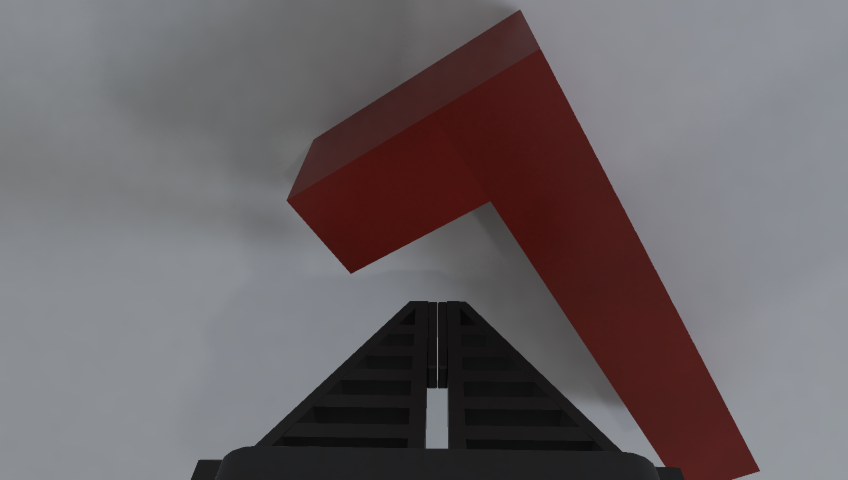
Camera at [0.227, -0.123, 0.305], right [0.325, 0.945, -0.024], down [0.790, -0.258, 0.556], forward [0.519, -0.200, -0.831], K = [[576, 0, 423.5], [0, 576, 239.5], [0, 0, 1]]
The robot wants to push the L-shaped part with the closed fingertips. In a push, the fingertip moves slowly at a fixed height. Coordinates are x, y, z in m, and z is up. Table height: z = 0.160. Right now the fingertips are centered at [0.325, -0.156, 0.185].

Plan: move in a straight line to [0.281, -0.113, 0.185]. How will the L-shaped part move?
It slides, and turns clockwise by about 20° (seen from above).

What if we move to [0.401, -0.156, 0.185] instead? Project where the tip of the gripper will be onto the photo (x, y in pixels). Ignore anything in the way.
[507, 473]

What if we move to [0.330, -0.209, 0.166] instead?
[285, 320]

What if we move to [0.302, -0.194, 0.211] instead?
[246, 348]

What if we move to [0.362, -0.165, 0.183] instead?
[445, 399]
